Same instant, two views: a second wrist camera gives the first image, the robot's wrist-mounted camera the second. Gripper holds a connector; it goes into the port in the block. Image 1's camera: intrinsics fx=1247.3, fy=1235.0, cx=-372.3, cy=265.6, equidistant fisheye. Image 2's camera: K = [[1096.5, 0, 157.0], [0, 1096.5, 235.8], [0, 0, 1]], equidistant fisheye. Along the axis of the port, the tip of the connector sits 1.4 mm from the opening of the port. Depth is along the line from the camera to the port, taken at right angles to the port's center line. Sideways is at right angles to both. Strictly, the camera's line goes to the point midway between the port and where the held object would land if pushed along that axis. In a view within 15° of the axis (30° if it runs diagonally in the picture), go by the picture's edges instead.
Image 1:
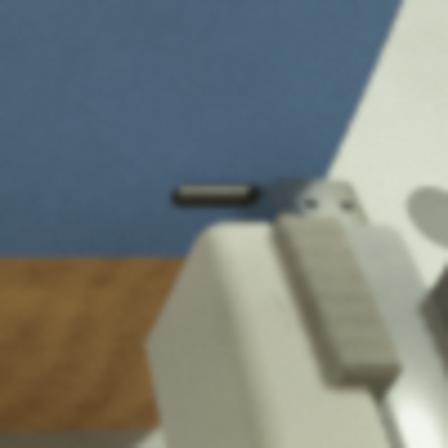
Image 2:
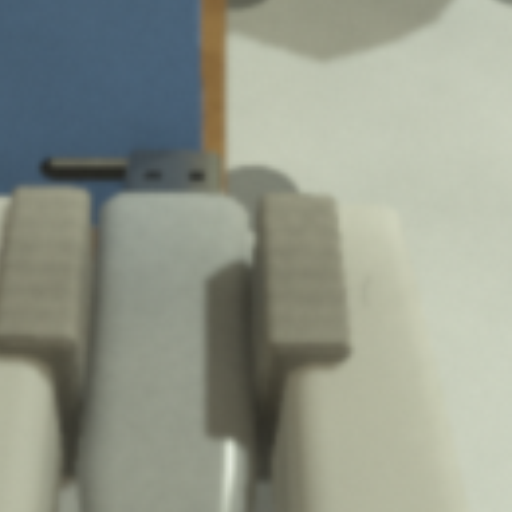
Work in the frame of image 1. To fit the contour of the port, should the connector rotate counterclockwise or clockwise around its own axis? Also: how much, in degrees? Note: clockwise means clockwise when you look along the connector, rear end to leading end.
Counterclockwise, 3°
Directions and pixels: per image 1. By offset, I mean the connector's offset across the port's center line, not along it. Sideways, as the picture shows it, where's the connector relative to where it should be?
Too far right
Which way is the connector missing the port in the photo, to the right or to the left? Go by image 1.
It's missing it to the right.
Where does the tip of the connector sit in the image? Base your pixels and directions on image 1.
[310, 187]
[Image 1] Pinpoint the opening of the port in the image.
[217, 195]
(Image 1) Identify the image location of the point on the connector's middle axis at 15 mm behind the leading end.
[370, 323]
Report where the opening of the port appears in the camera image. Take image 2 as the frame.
[87, 168]
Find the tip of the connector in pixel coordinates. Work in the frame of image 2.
[174, 158]
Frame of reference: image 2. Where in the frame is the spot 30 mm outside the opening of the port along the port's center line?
[59, 463]
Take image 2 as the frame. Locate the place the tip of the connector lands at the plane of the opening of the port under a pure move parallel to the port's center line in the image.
[175, 147]
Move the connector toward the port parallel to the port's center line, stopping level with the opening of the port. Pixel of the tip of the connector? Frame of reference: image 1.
[305, 176]
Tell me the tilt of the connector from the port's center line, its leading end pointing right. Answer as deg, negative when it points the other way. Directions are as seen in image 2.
0
